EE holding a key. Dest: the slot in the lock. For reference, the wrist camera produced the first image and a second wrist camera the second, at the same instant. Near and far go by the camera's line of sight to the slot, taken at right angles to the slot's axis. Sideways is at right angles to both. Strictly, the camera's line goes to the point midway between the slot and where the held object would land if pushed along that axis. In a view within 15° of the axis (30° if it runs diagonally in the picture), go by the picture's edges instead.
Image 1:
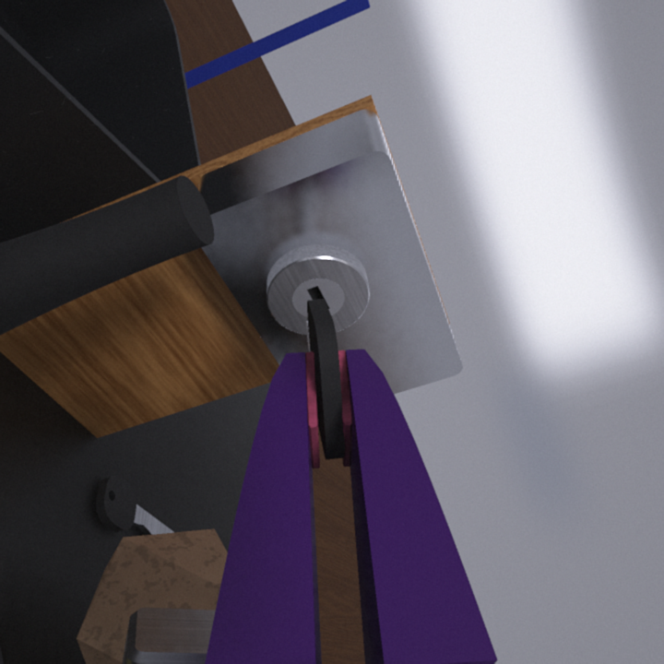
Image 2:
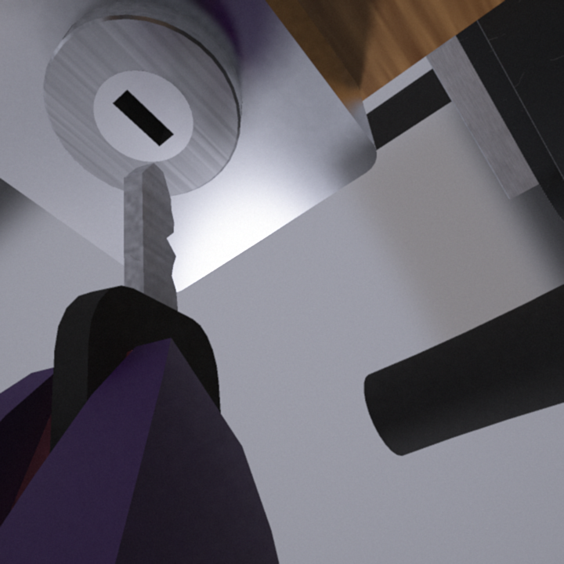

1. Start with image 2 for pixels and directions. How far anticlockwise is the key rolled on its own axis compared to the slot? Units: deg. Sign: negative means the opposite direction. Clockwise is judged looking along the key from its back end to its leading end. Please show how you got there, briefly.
Across its leading end, its midline runs from [141, 172] to [158, 167]
Matched to the slot, that would run from [143, 173] to [156, 166]
So it's rolled about 20° clockwise
=> -20
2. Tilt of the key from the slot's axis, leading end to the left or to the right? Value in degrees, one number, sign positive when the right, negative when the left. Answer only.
-15
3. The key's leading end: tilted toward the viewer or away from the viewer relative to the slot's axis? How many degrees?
21 degrees toward
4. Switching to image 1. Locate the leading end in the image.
[311, 328]
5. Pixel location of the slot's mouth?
[318, 299]
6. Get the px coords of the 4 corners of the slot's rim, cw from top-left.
[306, 289], [317, 285], [329, 308], [319, 312]
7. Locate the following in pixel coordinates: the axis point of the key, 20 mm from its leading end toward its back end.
[318, 355]
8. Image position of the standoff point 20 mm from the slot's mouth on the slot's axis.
[323, 352]
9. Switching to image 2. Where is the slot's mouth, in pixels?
[144, 119]
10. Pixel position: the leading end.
[150, 170]
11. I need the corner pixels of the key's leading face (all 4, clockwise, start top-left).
[136, 167], [153, 162], [163, 172], [146, 176]
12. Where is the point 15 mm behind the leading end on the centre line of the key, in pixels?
[152, 280]
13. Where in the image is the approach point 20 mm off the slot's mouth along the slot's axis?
[115, 202]
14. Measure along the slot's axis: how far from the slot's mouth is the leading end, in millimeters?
12.7 mm
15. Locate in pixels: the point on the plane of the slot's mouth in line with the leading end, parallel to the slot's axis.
[163, 121]
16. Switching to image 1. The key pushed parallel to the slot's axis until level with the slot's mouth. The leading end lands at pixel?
[308, 296]
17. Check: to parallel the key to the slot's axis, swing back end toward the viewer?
no
